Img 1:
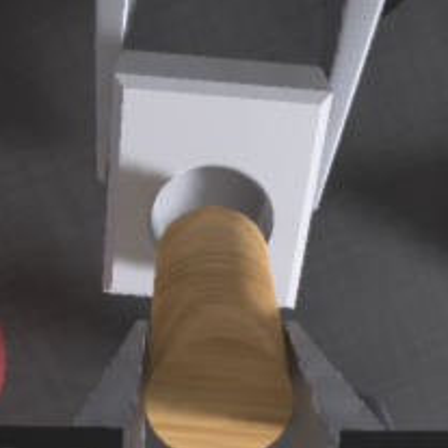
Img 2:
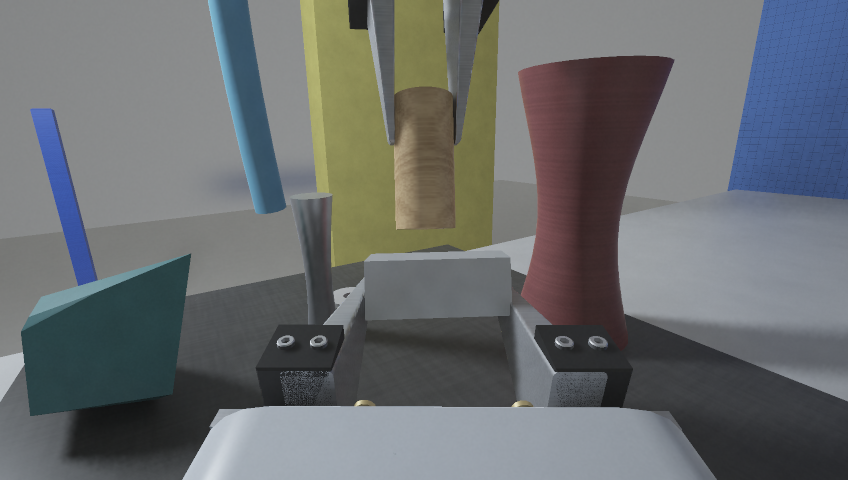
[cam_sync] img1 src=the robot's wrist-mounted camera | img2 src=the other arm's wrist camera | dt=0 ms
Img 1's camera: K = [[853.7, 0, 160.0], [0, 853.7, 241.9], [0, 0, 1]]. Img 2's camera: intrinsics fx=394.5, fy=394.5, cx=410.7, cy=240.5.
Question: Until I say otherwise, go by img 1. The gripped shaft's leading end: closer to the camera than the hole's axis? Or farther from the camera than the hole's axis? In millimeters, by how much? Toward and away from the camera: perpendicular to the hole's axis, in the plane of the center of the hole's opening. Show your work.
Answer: Img 1: tip at (211, 257), hole at (210, 221)
Img 2: tip at (425, 228), hole at (428, 252)
Let g be the gap along the axis, d the offset away from img 1's camera, and s the offset to the right in img 1
s ≈ -0.1 mm
In img 1 it looks 7.9 mm out along the axis: 0.45 g + 0.89 d = 7.9
In img 2 it looks 10.1 mm out along the axis: 1.0 g - 0.01 d = 10.1
Solving: g = 10.1 mm, d = 3.8 mm
Answer: 3.8 mm farther
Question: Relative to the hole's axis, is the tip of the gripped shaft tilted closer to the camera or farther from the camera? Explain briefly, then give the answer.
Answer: If it were straight, the gripped shaft would be seen about 29° from end-on
It's seen about 26° from end-on
Its tail end leans 29 - 26 = 3° closer to the camera, so its tip points farther from the camera
Answer: farther
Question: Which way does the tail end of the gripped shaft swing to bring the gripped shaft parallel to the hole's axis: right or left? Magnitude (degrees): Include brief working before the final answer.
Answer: Tip at (211, 257)
50 mm back along its center line: (218, 385)
If it were straight, that would be at (217, 396)
The difference has a component of 1.1 px right
At about 5.78 px/mm, that's 1.1 / 5.78 = 0.2 mm
Its tail end leans asin(0.2 / 50) = 0° that way
Answer: 0°
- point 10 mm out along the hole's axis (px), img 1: (211, 241)
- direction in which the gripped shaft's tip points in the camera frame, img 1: [0.03, -0.43, 0.90]
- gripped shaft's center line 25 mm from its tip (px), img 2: (424, 169)
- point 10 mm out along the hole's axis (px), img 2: (427, 228)
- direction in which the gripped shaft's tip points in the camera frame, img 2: [0.02, 1.00, 0.01]
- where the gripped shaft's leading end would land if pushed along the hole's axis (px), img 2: (426, 252)
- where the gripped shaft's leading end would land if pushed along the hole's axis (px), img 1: (210, 236)
